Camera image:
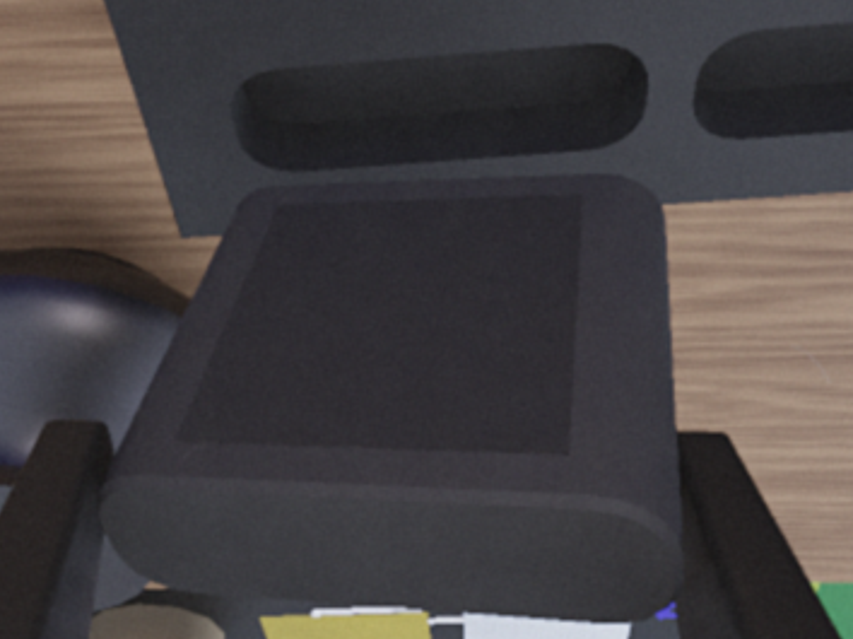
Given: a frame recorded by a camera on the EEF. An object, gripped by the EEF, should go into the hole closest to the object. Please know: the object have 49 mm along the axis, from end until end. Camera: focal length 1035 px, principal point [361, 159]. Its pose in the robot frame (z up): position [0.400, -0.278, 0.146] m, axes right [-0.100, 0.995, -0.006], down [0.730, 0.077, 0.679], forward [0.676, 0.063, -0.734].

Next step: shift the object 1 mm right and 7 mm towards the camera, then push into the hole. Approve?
Not yet. Swing the object's back end 11° right and 8° away from the camera, pivoting on its leading end. Turn it 6° clockwise, as seen from its back end. Then make that move, and guide it straight in.
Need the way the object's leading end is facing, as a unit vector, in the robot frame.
[0.10, 0.21, -0.97]
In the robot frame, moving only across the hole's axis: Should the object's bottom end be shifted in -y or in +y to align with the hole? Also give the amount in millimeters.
1 mm -y
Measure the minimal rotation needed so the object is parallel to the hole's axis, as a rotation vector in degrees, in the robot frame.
[-12, 6, 0]
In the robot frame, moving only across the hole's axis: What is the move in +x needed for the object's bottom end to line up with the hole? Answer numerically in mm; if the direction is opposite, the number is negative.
-7
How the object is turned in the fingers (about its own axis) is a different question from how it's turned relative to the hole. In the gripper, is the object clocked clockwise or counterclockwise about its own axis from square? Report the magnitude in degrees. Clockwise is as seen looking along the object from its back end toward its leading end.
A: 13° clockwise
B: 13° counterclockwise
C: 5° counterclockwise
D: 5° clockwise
B
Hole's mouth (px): [437, 111]
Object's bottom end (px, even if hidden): [441, 232]
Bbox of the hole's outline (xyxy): [232, 44, 647, 170]
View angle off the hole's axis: 40°
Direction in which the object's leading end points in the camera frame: [0.20, -0.57, 0.80]
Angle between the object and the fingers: 13°
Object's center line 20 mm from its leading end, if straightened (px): [450, 356]
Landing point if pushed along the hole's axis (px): [435, 148]
